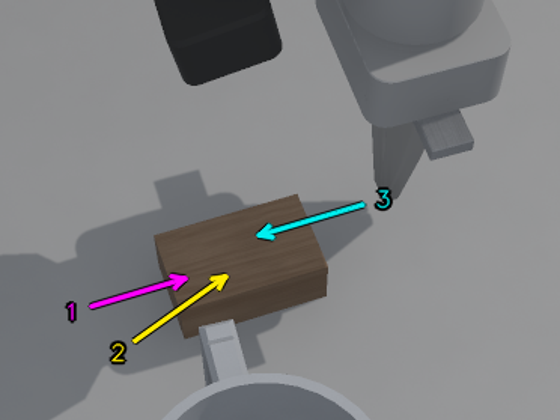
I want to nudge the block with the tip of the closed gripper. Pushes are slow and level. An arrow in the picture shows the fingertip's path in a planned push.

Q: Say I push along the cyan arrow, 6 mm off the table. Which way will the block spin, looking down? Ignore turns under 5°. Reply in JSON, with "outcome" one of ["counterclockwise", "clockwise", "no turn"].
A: {"outcome": "counterclockwise"}

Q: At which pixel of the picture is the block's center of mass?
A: (241, 266)

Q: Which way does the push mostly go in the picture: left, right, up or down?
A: left
